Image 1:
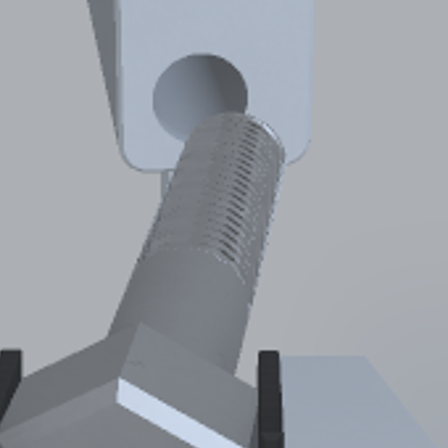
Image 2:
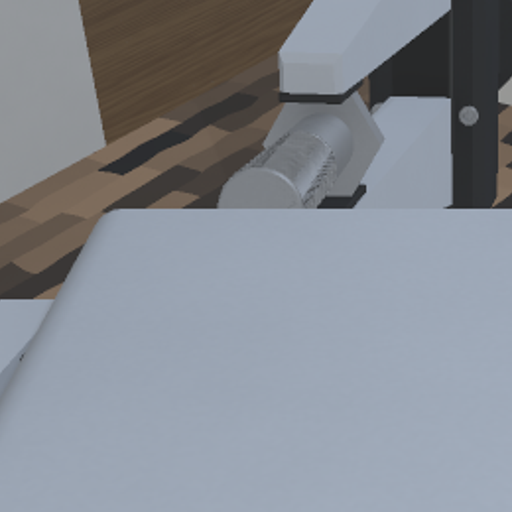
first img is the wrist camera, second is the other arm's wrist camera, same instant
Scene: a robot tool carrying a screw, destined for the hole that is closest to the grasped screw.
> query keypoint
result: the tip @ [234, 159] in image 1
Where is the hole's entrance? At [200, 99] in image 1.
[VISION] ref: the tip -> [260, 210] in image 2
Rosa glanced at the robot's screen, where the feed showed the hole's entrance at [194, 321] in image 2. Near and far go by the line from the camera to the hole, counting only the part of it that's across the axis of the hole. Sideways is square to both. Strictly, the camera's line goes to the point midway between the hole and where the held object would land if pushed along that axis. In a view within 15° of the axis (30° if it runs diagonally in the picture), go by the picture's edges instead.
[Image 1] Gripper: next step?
Tilt the screw's tail end 13 deg to the right and 6 deg further from the camera, pivoting on its tip. Move the screw 1.4 mm to the left and 3.5 mm further from the camera. Then guide it straight in.
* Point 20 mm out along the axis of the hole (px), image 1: [220, 158]
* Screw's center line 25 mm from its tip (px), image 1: [206, 246]
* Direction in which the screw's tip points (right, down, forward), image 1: [0.08, -0.40, 0.91]
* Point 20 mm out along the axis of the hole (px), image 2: [221, 244]
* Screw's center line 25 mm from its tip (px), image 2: [288, 180]
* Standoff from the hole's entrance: 29.8 mm
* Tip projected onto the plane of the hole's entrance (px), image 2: [227, 319]
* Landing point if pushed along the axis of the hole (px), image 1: [202, 71]

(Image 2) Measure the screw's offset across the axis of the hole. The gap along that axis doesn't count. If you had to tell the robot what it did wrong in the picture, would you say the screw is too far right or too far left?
I'd say it's too far right.

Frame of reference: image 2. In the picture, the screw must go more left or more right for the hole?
More left
